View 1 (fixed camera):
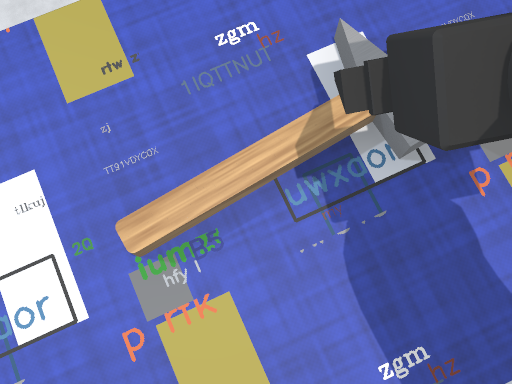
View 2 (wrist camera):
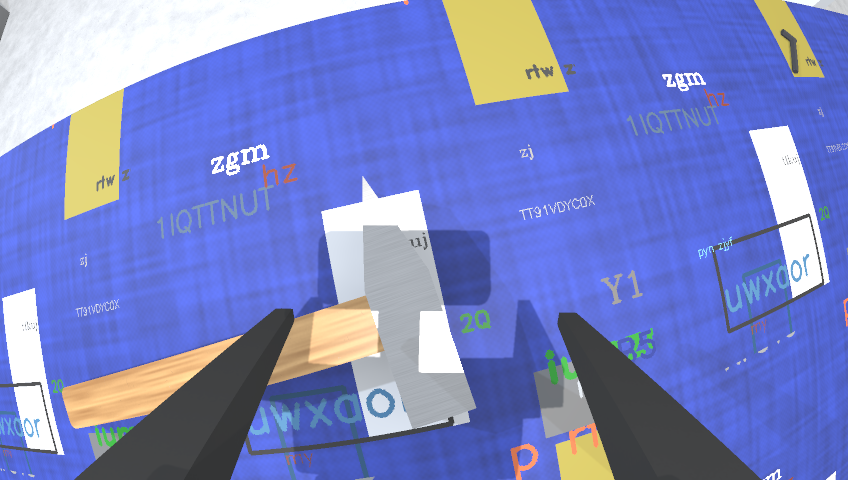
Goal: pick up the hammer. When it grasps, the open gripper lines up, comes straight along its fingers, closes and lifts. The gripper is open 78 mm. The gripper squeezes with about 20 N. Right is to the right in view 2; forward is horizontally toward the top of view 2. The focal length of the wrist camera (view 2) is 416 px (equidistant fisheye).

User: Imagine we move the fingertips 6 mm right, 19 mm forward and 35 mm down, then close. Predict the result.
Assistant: It's held firmly, and lifts cleanly.
